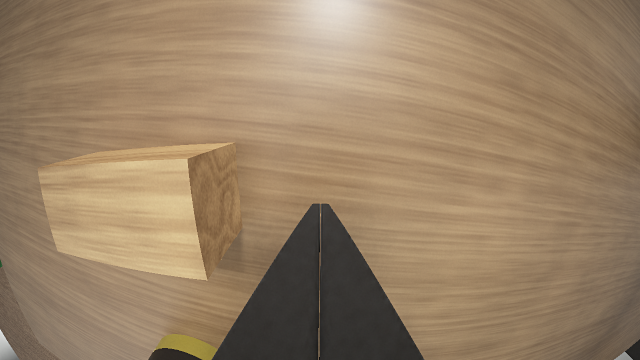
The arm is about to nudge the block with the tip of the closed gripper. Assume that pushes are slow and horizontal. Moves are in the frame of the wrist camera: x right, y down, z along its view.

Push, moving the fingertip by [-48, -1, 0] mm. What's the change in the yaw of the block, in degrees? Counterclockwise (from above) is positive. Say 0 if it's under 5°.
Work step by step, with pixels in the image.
The push goes from [320, 210] to [198, 206].
In the image, it goes mostly left.
The center of mass is at [133, 199].
The push's line passes through the center of mass.
Pushing left, through the center of mass, slides it with almost no turn.
Answer: 0
